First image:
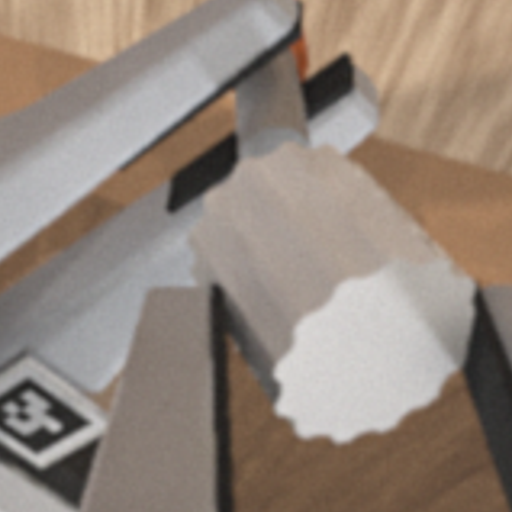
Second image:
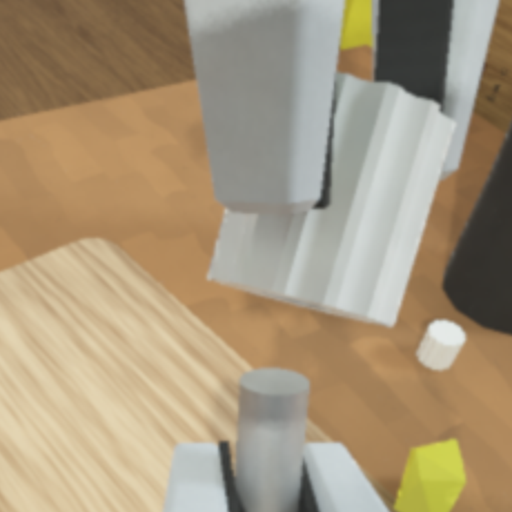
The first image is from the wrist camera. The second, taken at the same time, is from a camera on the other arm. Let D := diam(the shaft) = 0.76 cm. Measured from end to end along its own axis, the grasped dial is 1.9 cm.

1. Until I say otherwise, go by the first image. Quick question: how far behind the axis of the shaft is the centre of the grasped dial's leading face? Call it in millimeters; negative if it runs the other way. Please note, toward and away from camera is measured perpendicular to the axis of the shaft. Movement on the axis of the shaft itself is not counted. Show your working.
The first image: leading end at (279, 228), shaft at (275, 158)
The second image: leading end at (298, 302), shaft at (274, 381)
Let g be the gap along the axis, d the offset away from the first image's camera, and s the offset to the right in the first image
s ≈ -0.5 mm
In the first image it looks 6.7 mm out along the axis: 0.52 g + 0.85 d = 6.7
In the second image it looks 8.1 mm out along the axis: 0.92 g - 0.16 d + 0.35 s = 8.1
Solving: g = 9.4 mm, d = 2.2 mm
=> 2.2
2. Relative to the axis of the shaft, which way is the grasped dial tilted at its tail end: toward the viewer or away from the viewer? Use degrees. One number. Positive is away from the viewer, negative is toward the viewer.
4
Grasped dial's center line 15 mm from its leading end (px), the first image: (355, 323)
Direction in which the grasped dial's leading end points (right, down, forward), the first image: [-0.36, -0.53, 0.77]
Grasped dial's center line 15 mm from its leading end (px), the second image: (340, 153)
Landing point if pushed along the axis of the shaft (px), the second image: (291, 387)
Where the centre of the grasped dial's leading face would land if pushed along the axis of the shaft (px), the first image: (273, 176)
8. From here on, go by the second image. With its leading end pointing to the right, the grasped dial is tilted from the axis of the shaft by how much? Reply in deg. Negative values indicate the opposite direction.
-11
